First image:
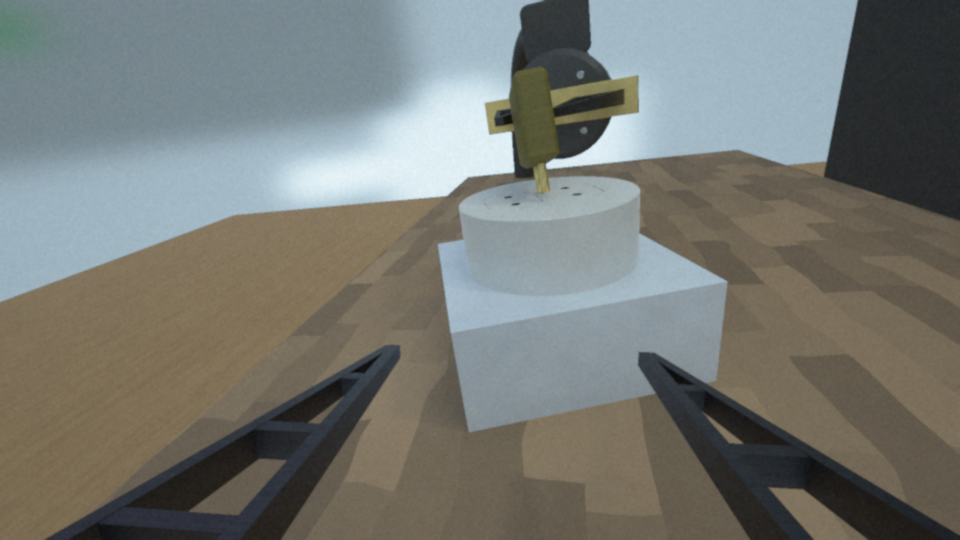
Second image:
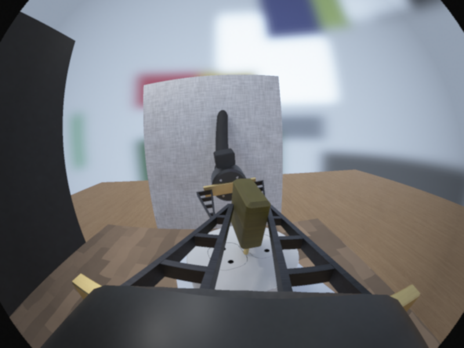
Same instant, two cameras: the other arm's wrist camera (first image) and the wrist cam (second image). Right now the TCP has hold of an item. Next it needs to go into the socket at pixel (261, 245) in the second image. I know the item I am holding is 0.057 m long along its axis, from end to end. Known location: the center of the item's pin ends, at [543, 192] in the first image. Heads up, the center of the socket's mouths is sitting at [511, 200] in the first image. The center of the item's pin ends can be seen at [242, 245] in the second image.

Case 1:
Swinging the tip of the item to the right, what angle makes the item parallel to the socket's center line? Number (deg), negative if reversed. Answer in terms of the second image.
7

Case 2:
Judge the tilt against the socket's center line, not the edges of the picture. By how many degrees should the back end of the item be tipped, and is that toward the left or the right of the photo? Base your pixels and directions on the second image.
7°, toward the left.

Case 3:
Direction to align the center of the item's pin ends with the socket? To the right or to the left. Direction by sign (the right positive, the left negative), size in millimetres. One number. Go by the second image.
16.8

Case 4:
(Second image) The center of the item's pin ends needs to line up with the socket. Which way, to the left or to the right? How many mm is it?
Right, 16.8 mm

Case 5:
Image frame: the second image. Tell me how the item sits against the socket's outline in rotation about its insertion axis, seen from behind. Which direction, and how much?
Clockwise, 7 degrees

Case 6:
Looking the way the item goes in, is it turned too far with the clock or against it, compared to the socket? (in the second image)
With it

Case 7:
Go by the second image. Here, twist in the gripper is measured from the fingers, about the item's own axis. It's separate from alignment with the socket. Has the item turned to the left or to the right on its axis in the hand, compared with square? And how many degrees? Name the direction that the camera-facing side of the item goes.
Right, 19°

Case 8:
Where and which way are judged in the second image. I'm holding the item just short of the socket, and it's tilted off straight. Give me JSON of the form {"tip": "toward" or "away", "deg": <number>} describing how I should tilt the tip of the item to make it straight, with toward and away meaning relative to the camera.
{"tip": "toward", "deg": 11}

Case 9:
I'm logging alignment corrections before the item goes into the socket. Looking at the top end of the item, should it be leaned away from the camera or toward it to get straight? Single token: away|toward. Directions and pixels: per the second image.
away

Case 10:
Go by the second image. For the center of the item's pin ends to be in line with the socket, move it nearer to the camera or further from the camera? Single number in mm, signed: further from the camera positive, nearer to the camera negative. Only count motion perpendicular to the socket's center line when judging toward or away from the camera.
3.7
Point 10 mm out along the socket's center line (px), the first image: [509, 182]
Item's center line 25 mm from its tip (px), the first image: [535, 144]
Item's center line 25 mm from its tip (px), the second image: [245, 224]
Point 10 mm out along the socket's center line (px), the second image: [261, 236]
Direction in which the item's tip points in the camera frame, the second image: [-0.07, 0.92, 0.38]
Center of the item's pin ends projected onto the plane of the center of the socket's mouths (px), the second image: [242, 247]
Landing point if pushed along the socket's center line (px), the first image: [543, 197]

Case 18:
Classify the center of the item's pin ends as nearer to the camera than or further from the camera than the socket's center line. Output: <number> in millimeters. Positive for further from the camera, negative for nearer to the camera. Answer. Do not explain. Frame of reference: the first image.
-0.4

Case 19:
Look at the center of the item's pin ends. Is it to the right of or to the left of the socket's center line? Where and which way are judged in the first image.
Right

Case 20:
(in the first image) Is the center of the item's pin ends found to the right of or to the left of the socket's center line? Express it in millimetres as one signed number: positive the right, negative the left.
17.2
